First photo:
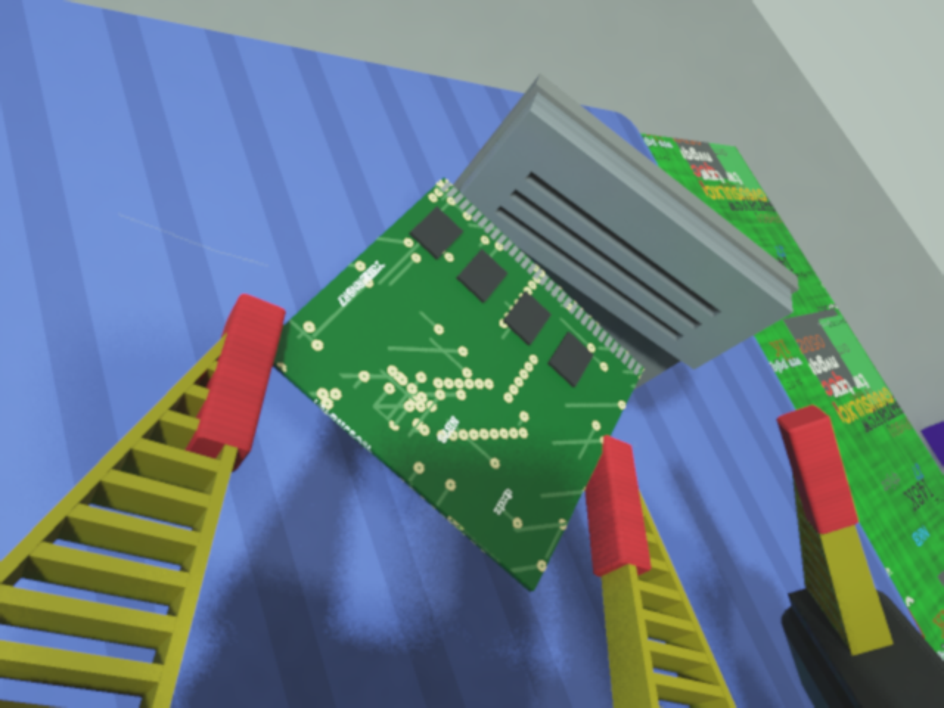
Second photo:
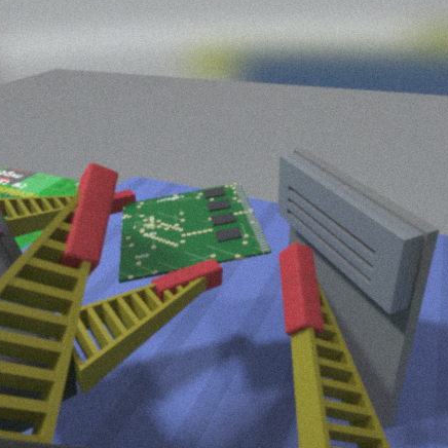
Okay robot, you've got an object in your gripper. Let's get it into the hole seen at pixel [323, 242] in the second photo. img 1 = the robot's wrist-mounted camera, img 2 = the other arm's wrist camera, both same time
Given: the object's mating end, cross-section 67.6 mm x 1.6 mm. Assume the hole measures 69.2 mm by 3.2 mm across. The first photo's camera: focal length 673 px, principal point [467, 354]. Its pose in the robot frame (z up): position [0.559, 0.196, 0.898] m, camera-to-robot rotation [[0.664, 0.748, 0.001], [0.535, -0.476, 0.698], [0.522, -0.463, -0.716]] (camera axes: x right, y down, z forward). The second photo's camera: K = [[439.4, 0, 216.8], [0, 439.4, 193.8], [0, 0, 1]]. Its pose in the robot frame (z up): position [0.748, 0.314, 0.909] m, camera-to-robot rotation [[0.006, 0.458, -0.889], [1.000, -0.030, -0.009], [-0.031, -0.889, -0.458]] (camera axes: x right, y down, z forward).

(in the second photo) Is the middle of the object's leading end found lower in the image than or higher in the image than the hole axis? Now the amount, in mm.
Higher, 22.3 mm
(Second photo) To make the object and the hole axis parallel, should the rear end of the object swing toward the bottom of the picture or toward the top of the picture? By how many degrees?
Down, 3°
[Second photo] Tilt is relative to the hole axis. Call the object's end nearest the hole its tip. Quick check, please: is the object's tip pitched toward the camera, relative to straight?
Yes
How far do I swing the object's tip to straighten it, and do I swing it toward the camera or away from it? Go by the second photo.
14°, away from the camera
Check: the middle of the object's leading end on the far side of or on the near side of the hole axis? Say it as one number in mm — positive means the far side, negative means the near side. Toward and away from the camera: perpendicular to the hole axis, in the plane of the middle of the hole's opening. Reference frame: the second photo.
+10.0
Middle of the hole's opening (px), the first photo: [592, 276]
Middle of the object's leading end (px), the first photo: [544, 275]
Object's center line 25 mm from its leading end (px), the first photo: [498, 338]
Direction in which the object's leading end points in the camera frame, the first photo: [0.48, -0.62, 0.62]
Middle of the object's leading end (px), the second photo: [253, 213]
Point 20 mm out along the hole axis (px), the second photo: [287, 251]
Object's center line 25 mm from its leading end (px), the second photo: [204, 222]
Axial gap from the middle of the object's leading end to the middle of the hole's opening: 27.7 mm
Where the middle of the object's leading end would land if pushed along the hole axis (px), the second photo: [301, 201]
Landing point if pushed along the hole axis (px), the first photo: [562, 209]
